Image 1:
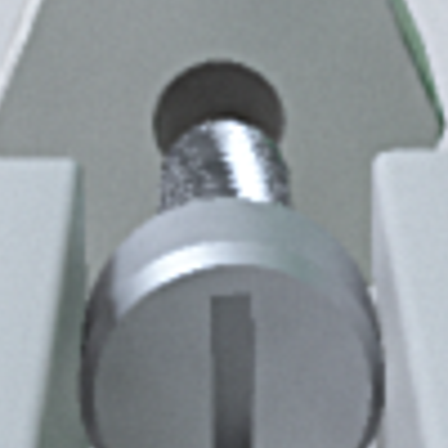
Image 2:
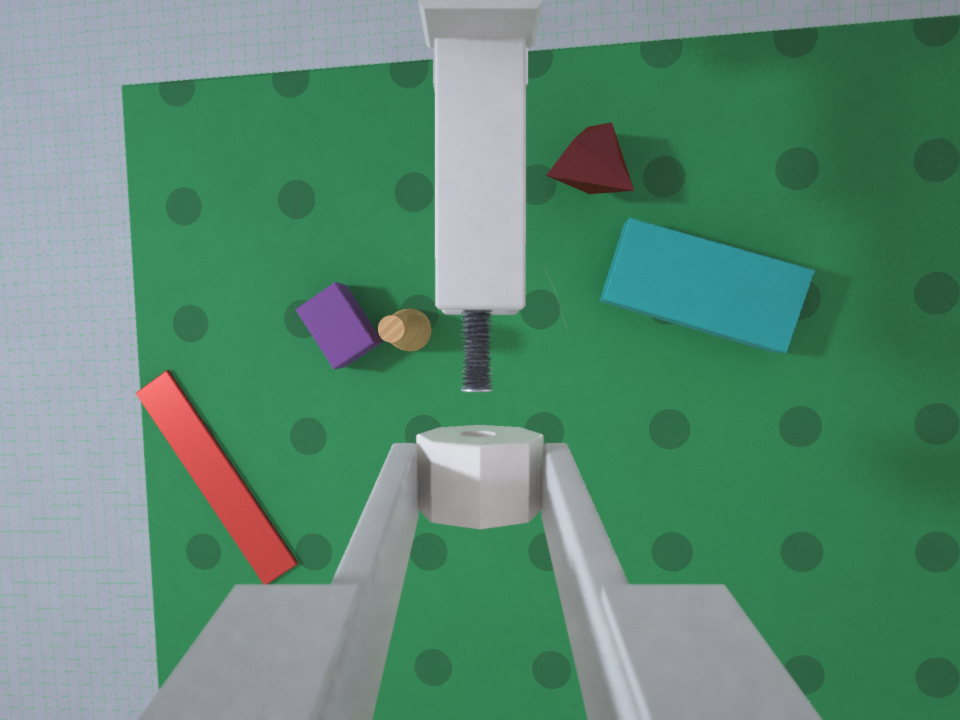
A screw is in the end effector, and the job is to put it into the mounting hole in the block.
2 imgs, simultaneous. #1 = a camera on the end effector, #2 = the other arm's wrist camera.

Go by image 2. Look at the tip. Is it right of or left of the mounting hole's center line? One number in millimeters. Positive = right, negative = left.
-0.1
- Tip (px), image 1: [224, 180]
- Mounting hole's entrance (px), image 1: [219, 124]
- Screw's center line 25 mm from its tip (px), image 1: [231, 360]
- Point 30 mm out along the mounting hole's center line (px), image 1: [221, 320]
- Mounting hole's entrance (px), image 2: [477, 433]
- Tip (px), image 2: [477, 390]
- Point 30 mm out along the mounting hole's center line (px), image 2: [477, 308]
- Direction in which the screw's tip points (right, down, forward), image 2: [0.00, 1.00, 0.02]
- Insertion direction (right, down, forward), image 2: [0.00, 1.00, 0.03]
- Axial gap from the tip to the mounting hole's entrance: 10.3 mm
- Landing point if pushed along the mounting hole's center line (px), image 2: [477, 433]
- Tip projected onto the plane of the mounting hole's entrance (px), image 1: [223, 122]
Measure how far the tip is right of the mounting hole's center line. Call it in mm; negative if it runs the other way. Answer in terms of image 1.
0.3
